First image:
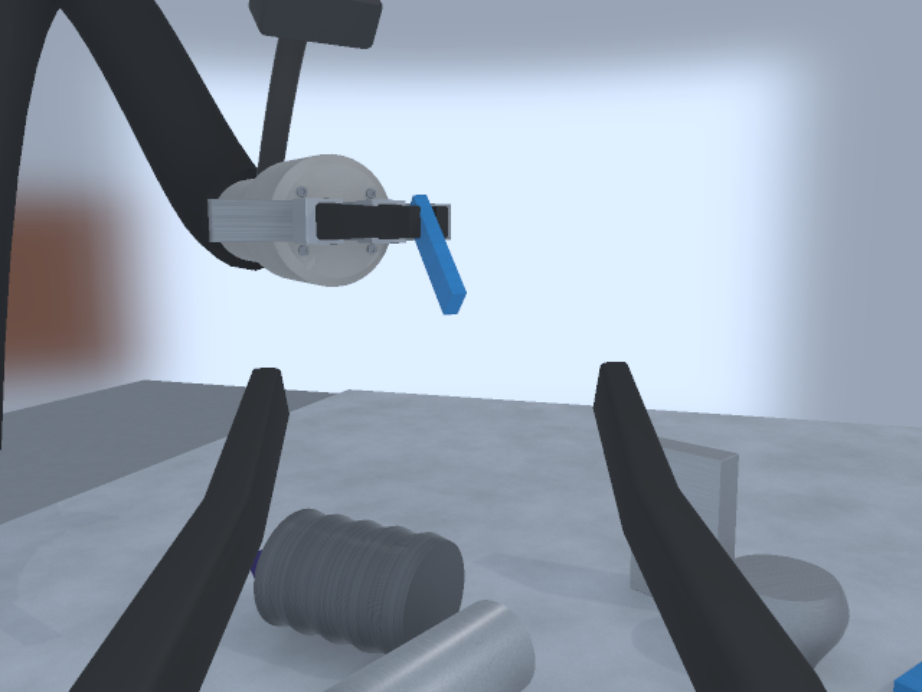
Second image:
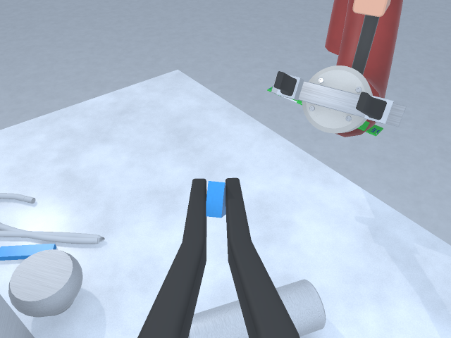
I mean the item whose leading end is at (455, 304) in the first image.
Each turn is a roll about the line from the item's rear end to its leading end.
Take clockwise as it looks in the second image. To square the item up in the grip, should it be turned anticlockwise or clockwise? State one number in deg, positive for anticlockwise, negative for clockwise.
7
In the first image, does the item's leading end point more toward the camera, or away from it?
Toward
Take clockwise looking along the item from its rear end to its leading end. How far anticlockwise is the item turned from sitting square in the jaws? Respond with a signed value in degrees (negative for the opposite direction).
-7
